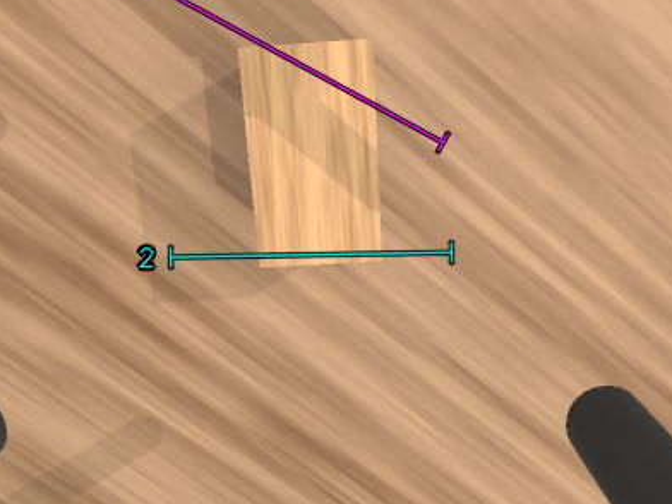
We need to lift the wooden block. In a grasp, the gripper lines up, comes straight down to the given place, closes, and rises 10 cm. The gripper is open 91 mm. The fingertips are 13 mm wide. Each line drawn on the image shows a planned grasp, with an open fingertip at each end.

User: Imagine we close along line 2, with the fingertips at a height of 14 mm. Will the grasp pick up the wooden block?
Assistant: No
